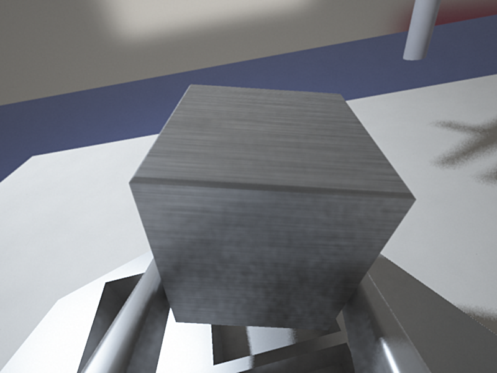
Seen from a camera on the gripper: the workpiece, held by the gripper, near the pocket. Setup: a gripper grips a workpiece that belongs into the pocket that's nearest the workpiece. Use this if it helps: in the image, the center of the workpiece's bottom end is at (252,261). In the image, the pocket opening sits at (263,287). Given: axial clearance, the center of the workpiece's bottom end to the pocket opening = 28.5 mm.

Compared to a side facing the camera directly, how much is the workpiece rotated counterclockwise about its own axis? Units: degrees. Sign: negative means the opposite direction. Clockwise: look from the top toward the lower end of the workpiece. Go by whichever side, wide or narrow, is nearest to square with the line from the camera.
5.0
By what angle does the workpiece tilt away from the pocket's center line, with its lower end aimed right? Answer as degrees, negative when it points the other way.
-11.1
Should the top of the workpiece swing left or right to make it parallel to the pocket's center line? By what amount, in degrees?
Left, 11.1°
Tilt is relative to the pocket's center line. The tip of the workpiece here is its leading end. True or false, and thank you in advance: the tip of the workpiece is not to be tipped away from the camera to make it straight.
True
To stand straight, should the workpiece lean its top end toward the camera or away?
away
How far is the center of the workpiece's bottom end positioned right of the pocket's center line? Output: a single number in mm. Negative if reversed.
-2.2
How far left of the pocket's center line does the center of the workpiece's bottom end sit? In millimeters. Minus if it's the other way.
2.2
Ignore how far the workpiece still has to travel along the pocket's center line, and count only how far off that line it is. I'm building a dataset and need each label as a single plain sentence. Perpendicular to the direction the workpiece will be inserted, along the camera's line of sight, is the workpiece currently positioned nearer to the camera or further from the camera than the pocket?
It is positioned nearer to the camera.
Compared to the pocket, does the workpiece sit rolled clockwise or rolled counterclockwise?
Clockwise
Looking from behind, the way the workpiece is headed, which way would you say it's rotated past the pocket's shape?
Clockwise.
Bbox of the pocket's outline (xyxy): [207, 234, 341, 365]
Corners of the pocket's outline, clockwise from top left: (207,256), (297,234), (341,330), (213,365)
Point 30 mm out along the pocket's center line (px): (256,254)
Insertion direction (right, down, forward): [0.15, 0.78, 0.61]
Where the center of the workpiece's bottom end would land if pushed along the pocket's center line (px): (260,292)
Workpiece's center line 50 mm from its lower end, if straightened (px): (233,175)
